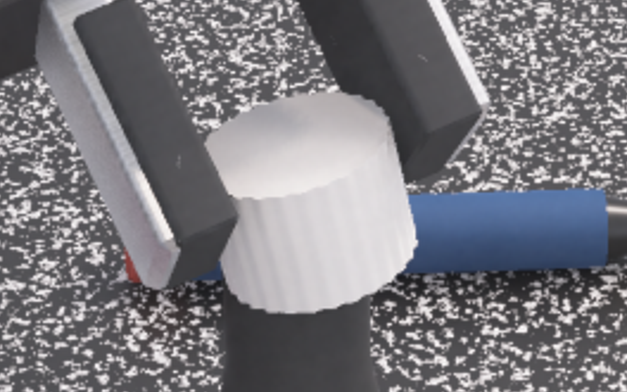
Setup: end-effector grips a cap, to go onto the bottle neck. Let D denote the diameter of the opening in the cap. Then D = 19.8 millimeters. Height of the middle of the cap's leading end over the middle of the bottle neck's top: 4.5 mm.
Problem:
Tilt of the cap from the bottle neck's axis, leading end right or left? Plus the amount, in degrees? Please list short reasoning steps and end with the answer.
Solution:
Leading end at (320, 257)
10 mm back along its center line: (302, 187)
If it were straight, that would be at (319, 187)
The difference has a component of 16.8 px left
At about 8.39 px/mm, that's 16.8 / 8.39 = 2.0 mm
Its back end leans asin(2.0 / 10) = 12° that way, so its leading end points right
So: Right, 12 deg

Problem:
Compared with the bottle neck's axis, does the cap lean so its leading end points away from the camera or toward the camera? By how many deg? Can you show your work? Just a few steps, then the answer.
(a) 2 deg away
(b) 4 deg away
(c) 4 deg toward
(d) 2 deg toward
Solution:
If it were straight, the cap would be seen about 55° from end-on
It's seen about 59° from end-on
Its back end leans 59 - 55 = 4° away from the camera, so its leading end points toward the camera
So: c

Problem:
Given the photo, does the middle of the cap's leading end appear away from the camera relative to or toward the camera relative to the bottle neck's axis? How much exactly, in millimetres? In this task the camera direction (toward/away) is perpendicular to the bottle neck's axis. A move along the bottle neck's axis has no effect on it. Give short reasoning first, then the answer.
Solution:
Leading end at (320, 257), bottle neck at (296, 270)
Gap along the axis ≈ 4.5 mm
Pushed straight on, it lands at (321, 286)
Its miss has a component of 16.6 px toward the camera
Scale that way ≈ 4.71 px/mm
Offset = 16.6 / 4.71 = 3.5 mm
So: Toward, 3.5 mm

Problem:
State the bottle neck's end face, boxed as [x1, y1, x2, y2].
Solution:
[221, 229, 369, 314]

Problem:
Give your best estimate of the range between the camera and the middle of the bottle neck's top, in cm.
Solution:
29.2 cm

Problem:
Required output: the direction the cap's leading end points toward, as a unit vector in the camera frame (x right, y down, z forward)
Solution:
[0.22, 0.78, 0.58]

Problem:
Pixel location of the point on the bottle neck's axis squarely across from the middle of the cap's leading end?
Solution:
(295, 241)

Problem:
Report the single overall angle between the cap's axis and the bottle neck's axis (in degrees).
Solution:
12 deg
